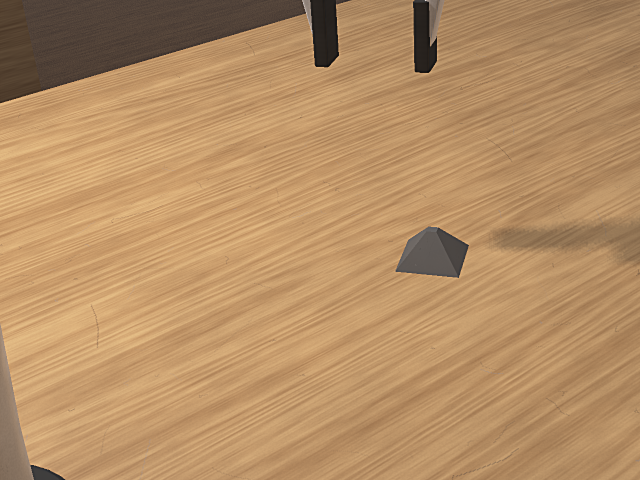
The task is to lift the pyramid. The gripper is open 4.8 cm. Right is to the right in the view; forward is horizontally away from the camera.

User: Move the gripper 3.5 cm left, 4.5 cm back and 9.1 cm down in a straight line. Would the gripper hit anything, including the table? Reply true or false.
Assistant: false
